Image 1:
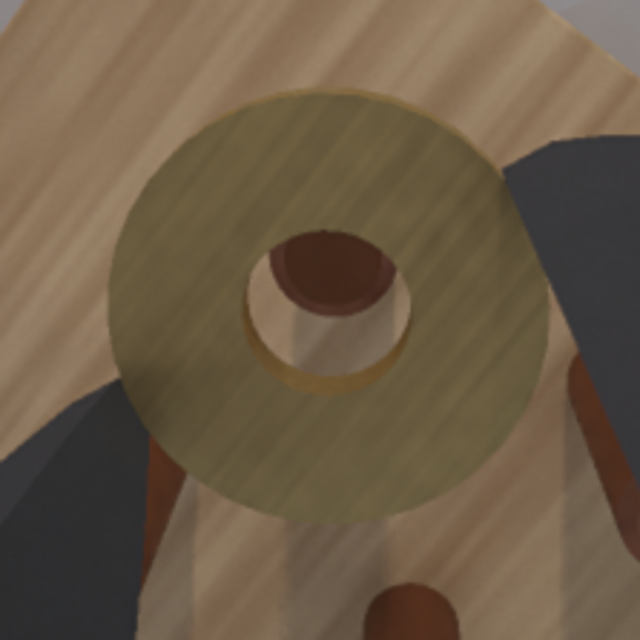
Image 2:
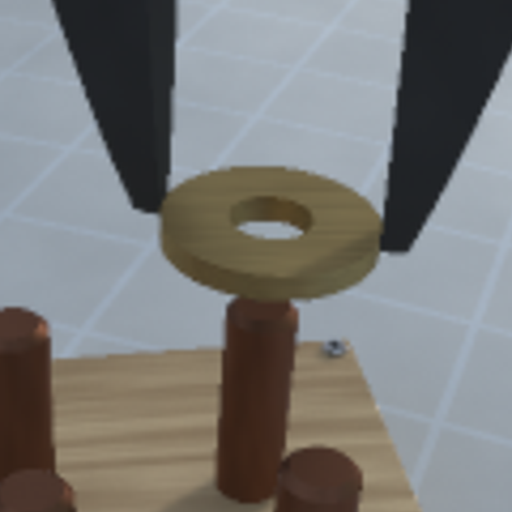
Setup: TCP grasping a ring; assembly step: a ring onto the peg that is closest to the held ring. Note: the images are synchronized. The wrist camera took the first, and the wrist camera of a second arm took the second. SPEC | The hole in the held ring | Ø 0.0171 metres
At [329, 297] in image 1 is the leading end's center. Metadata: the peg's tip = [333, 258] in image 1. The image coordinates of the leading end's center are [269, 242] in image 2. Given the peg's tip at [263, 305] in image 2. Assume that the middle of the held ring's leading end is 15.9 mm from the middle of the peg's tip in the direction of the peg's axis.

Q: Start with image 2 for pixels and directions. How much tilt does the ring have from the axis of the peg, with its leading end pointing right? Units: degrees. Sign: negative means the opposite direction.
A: 0

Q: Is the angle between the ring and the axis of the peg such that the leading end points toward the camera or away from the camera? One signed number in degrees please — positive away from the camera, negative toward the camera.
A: 0
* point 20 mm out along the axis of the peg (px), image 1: [323, 306]
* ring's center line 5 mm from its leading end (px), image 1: [326, 310]
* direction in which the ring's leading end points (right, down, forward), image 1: [0.06, -0.13, 0.99]
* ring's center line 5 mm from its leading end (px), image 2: [271, 220]
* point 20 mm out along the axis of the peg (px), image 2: [270, 223]
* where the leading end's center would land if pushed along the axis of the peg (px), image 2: [263, 306]
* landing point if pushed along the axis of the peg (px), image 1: [336, 260]

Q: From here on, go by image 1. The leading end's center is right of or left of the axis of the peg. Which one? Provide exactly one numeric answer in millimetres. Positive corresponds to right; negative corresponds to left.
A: 0.4

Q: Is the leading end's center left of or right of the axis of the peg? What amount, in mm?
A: right, 0.4 mm
